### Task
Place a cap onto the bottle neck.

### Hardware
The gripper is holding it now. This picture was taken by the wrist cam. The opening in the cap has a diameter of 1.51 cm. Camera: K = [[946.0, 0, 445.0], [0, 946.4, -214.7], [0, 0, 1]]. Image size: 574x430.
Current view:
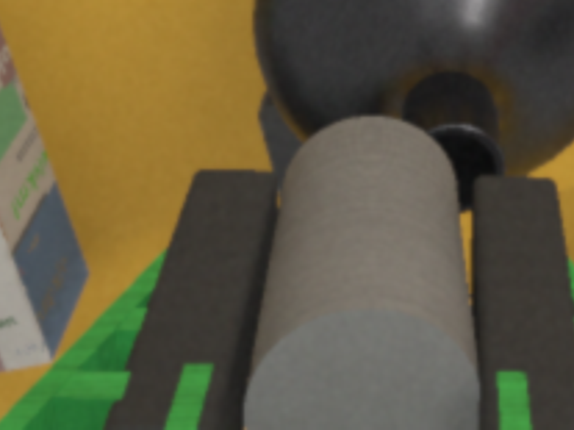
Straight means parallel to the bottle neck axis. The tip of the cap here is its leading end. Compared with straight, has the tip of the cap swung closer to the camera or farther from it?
farther

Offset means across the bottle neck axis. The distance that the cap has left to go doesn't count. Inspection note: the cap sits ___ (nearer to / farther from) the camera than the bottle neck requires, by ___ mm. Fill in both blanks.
Nearer to, 5.9 mm

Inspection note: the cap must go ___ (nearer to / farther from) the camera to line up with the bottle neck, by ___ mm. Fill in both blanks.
Farther from, 5.9 mm

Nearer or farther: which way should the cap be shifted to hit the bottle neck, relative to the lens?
Farther

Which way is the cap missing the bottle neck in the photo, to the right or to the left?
It's missing it to the left.
